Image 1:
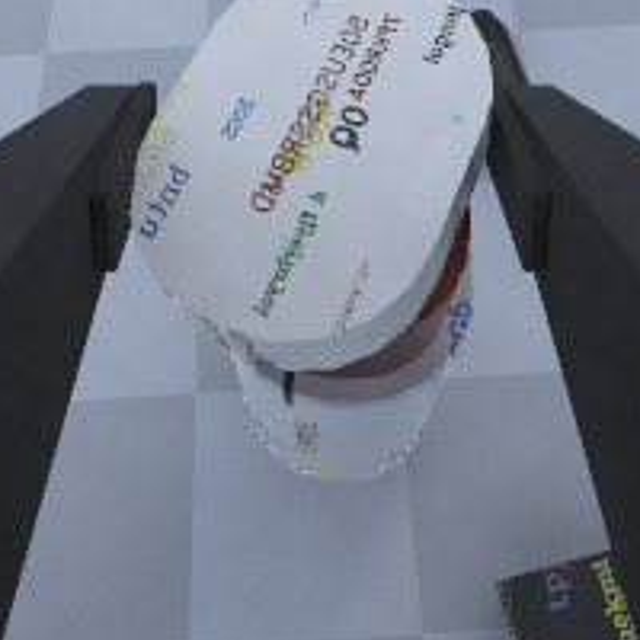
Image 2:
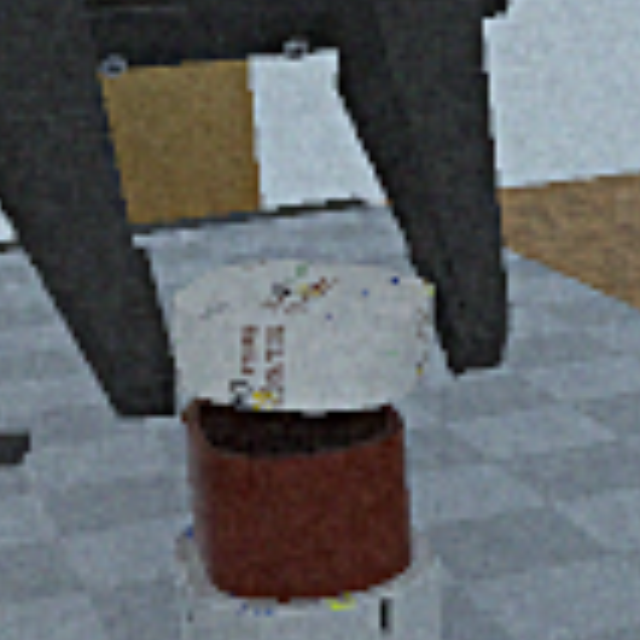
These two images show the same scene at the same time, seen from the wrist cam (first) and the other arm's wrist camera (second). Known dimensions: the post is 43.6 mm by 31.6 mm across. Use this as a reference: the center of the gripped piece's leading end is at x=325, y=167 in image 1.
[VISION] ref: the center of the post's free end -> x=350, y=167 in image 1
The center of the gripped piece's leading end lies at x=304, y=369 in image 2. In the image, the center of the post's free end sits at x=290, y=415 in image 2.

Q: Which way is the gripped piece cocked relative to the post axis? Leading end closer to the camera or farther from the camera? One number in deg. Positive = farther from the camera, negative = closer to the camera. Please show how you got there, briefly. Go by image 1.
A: Leading end at x=325, y=167
10 mm back along its center line: x=316, y=132
If it were straight, that would be at x=326, y=133
The difference has a component of 0.5 px farther from the camera
At about 7.72 px/mm, that's 0.5 / 7.72 = 0.1 mm
Its upper end leans asin(0.1 / 10) = 1° that way, so its leading end points closer to the camera
Answer: -1
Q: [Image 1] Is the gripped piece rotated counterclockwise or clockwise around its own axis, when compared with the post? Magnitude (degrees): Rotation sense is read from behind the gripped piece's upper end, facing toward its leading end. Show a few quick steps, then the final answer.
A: Across its leading end, its midline runs from x=205, y=117 to x=460, y=223
Matched to the post, that would run from x=186, y=169 to x=469, y=166
So it's rolled about 24° clockwise
Answer: clockwise, 24 degrees
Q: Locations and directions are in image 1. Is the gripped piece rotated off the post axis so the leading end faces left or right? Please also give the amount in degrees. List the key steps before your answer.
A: Leading end at x=325, y=167
10 mm back along its center line: x=316, y=132
If it were straight, that would be at x=326, y=133
The difference has a component of 9.6 px left
At about 8.38 px/mm, that's 9.6 / 8.38 = 1.1 mm
Its upper end leans asin(1.1 / 10) = 6° that way, so its leading end points right
Answer: right, 6 degrees
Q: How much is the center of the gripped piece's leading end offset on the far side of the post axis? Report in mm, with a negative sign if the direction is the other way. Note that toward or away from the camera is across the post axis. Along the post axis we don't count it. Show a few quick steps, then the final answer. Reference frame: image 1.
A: Image 1: leading end at x=325, y=167, post at x=350, y=167
Image 2: leading end at x=304, y=369, post at x=290, y=415
Let g be the gap along the axis, d the offset away from image 1's camera, and s the offset to the right in image 1
s ≈ -3.2 mm
In image 1 it looks -0.3 mm out along the axis: 0.4 g + 0.91 d + 0.03 s = -0.3
In image 2 it looks 6.9 mm out along the axis: 0.96 g - 0.28 d - 0.04 s = 6.9
Solving: g = 6.2 mm, d = -2.9 mm
Answer: -2.9
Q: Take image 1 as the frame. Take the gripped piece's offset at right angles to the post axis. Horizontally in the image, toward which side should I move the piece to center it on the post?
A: The right.
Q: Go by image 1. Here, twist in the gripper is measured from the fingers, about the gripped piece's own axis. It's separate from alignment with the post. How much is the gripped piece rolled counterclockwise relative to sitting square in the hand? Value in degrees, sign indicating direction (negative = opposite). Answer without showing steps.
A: -26
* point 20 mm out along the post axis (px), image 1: x=354, y=96
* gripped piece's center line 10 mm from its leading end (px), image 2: x=307, y=306
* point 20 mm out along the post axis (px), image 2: x=279, y=289
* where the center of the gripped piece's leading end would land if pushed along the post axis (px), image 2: x=308, y=407
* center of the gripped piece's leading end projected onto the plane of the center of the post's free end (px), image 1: x=325, y=187
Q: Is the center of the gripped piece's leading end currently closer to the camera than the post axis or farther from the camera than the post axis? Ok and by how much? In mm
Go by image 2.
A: farther, 3.4 mm
